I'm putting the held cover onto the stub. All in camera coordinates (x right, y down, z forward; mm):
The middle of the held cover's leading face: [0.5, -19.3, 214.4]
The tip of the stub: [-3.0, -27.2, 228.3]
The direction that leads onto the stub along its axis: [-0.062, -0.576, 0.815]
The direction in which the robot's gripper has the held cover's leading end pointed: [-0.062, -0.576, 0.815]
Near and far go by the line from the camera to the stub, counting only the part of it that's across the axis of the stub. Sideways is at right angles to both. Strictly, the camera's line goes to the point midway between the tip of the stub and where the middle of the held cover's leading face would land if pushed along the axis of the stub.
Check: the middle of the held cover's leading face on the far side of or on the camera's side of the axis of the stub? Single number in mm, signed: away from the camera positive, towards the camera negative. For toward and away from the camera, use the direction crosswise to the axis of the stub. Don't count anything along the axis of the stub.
-1.3
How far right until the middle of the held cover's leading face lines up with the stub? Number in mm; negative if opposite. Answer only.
-2.6
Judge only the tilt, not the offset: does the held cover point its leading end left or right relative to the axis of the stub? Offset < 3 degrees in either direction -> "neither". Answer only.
neither
